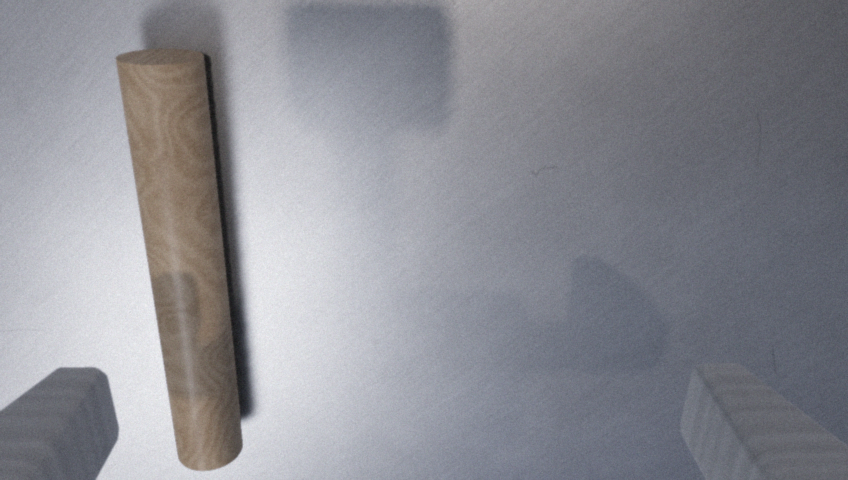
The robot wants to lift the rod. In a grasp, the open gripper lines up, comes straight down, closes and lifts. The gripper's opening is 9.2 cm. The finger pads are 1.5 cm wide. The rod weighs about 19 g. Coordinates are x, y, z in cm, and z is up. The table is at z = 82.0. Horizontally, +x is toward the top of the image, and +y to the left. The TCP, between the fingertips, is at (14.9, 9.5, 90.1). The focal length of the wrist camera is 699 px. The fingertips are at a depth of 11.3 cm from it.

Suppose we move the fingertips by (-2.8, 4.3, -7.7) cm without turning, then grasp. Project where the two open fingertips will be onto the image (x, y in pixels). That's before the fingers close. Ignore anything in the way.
(78, 305) and (415, 304)

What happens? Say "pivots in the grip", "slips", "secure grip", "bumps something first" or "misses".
secure grip

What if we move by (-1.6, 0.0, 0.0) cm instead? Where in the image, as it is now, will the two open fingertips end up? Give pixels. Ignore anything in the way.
(132, 478) and (670, 472)

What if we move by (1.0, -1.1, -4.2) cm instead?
(233, 232) and (673, 232)

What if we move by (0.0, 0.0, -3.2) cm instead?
(173, 299) and (628, 298)

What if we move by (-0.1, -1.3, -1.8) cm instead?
(223, 344) and (718, 342)
